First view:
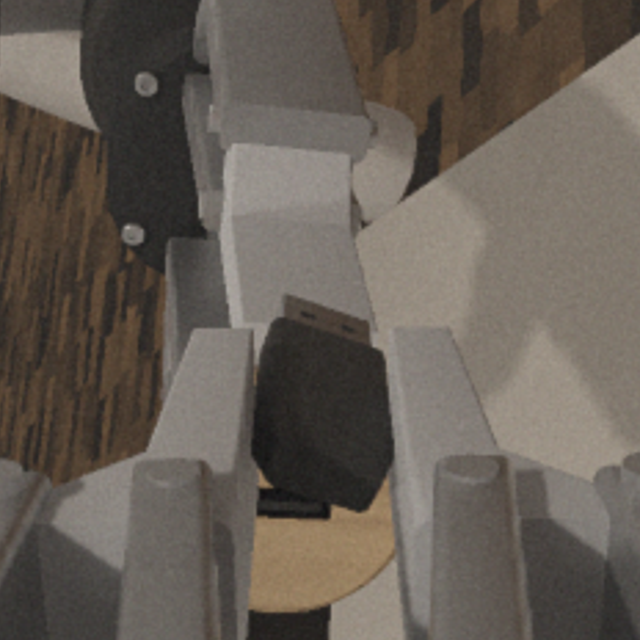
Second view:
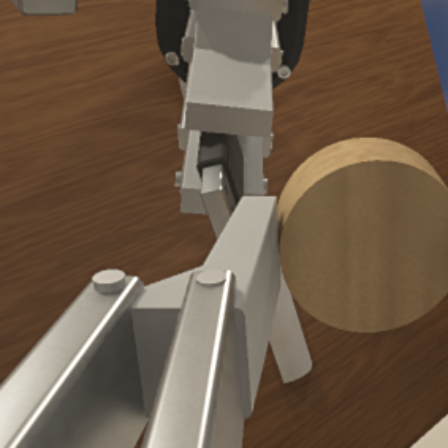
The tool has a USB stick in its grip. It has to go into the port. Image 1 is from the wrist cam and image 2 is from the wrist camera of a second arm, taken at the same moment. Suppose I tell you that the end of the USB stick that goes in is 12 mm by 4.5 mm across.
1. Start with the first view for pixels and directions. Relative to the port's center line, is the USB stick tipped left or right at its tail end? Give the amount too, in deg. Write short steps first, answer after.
Leading end at (321, 321)
30 mm back along its center line: (322, 418)
If it were straight, that would be at (359, 415)
The difference has a component of 36.4 px left
At about 8.93 px/mm, that's 36.4 / 8.93 = 4.1 mm
Its tail end leans asin(4.1 / 30) = 8° that way, so its leading end points right
So: 8 degrees left
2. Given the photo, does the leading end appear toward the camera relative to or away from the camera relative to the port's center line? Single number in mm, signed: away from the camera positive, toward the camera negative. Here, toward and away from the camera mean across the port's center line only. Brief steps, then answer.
The first view: leading end at (321, 321), port at (289, 503)
The second view: leading end at (218, 216), port at (359, 216)
Let g be the gap along the axis, d the offset away from the first view's camera, and s the offset to the right in the first view
s ≈ 11.8 mm
In the first view it looks -21.9 mm out along the axis: 0.48 g + 0.88 d - 0.05 s = -21.9
In the second view it looks 10.4 mm out along the axis: 0.41 g - 0.61 d - 0.68 s = 10.4
Solving: g = 4.9 mm, d = -26.9 mm
So: -26.9
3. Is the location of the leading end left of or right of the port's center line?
right
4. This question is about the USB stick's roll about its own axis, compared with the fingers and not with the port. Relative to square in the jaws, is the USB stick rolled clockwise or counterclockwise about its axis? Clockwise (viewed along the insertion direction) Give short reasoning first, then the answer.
Across its leading end, its midline runs from (278, 307) to (364, 336)
Square in the fingers, that would run from (275, 322) to (367, 321)
So it's rolled about 20° clockwise
So: clockwise
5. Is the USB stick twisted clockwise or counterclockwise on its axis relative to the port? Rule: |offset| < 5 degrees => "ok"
clockwise
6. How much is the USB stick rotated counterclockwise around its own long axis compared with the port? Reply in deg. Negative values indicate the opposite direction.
-12
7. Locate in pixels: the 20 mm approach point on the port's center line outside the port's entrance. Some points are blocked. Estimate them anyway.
(308, 575)
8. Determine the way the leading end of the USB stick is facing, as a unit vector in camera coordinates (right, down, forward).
[-0.02, -0.43, 0.90]
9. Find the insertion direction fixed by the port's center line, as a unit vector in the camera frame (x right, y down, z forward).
[-0.16, -0.42, 0.89]
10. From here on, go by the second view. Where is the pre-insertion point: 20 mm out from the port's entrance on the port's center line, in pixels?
(347, 184)
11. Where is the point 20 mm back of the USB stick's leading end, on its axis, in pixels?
(221, 172)
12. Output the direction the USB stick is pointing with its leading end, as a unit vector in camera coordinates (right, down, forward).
[0.14, 0.53, -0.83]
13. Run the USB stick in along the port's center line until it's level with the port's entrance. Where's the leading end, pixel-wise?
(218, 224)
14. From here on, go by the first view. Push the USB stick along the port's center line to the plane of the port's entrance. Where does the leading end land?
(316, 309)
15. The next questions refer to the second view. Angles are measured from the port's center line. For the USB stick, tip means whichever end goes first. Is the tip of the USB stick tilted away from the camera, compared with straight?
Yes
